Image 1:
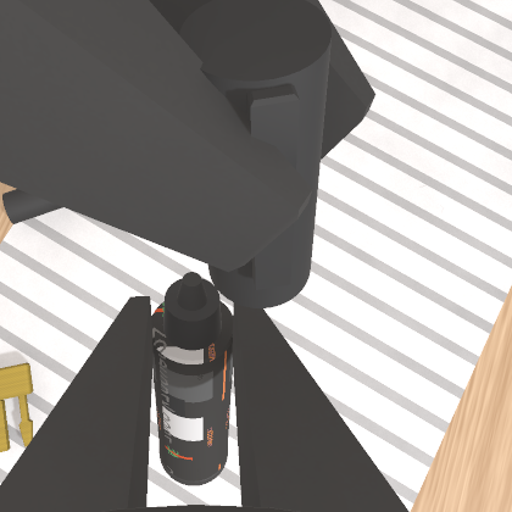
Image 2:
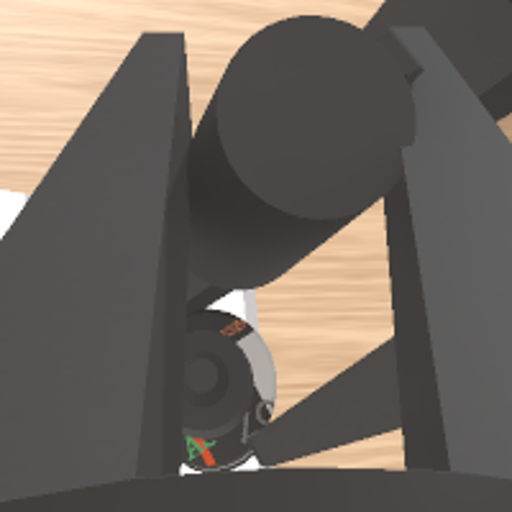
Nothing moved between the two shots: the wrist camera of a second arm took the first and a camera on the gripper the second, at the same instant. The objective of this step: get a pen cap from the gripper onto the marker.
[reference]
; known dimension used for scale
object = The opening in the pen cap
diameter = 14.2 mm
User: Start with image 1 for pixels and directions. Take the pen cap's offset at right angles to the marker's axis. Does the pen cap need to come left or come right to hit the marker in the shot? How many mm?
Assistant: Left, 13 mm

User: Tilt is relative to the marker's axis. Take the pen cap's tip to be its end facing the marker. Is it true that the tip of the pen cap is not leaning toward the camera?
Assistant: Yes

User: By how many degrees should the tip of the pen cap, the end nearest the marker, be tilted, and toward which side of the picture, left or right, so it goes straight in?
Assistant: 4.5° to the left

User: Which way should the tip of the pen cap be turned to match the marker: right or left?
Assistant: Left

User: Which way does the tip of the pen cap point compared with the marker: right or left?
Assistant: Right

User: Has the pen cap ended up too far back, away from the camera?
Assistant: No
